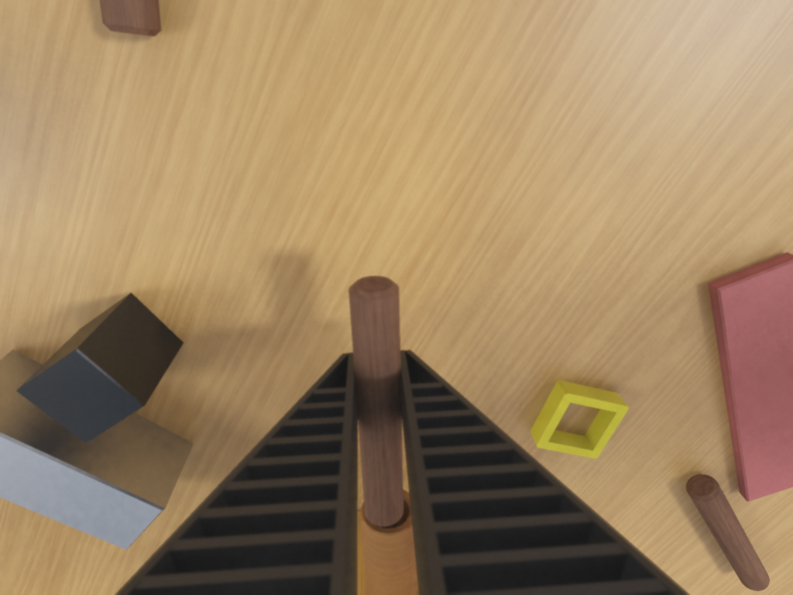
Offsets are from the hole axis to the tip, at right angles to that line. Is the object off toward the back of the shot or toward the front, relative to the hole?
Toward the front

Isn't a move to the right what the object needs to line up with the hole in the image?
Yes

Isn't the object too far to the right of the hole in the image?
No

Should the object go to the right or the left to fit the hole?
It should go to the right.
